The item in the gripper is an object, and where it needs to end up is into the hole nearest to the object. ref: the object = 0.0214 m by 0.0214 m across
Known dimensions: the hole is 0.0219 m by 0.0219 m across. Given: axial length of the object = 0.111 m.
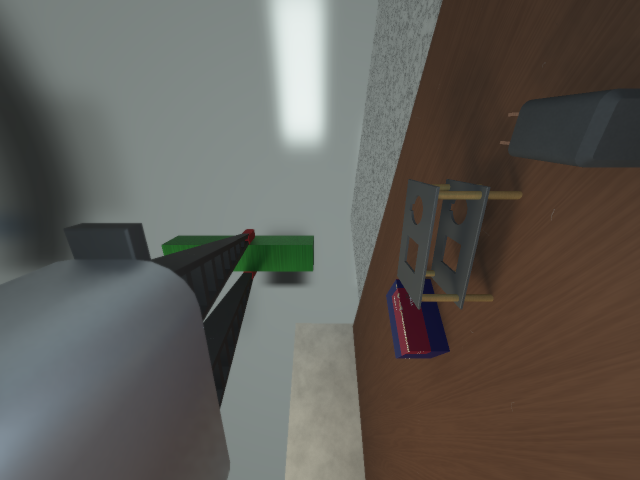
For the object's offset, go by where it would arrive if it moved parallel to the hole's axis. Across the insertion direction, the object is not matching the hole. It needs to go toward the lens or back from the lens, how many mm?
Toward the lens, 11.0 mm.
